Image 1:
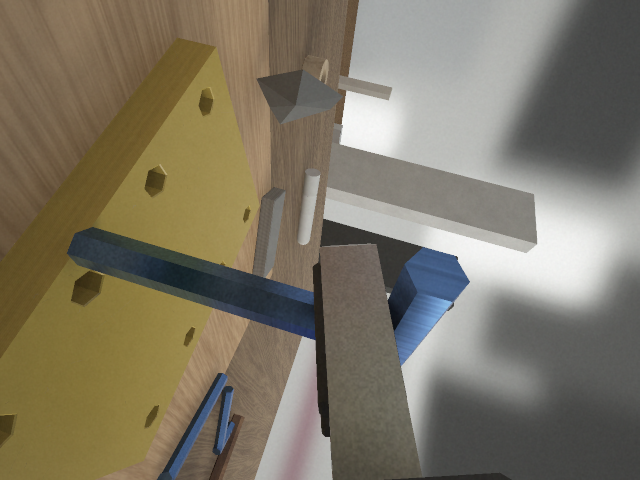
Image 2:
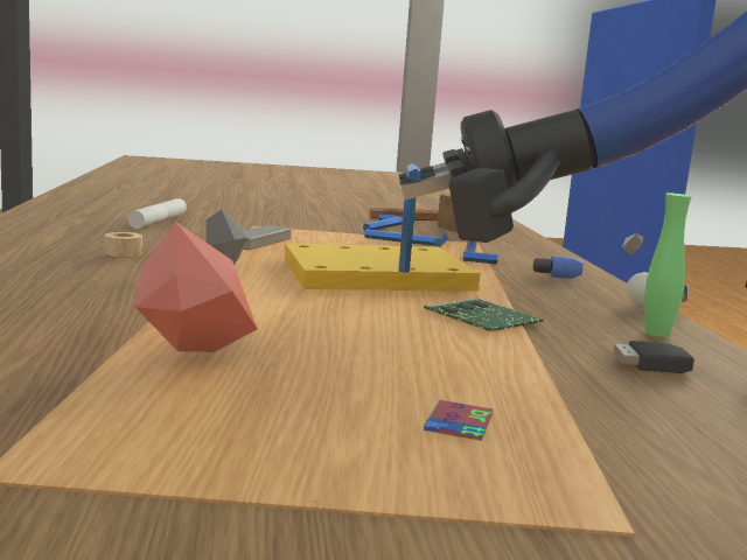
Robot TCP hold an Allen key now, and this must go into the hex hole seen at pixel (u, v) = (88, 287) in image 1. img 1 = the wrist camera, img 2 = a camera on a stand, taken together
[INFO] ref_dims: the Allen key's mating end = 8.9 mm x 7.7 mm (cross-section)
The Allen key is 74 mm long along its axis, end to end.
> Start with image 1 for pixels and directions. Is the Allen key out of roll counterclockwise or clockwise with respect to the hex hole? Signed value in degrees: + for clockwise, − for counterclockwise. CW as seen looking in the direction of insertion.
13
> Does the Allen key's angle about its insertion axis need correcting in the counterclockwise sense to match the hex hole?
Yes.
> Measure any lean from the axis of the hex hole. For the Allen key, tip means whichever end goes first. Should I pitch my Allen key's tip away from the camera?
No.
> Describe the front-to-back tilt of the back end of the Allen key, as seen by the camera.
Leaning toward the camera
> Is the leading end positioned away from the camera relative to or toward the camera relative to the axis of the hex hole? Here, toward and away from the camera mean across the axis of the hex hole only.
toward
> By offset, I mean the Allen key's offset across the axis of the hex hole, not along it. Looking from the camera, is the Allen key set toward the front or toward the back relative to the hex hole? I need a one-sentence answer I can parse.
It is set toward the front.
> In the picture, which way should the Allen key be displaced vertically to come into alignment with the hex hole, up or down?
Down
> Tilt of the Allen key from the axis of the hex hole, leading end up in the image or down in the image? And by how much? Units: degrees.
0 degrees
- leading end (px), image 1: (83, 245)
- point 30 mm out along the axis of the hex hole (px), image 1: (204, 326)
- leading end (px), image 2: (403, 271)
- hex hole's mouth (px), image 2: (410, 268)
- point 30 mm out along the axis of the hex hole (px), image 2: (413, 226)
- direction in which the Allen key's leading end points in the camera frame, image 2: [-0.08, 0.97, 0.25]
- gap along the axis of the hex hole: 0.3 mm
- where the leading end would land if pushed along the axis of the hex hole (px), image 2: (403, 271)
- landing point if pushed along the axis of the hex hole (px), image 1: (82, 244)
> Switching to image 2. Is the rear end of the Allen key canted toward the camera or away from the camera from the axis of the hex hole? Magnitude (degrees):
toward, 2 degrees
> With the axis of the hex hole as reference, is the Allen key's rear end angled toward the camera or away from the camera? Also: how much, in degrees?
toward, 2 degrees
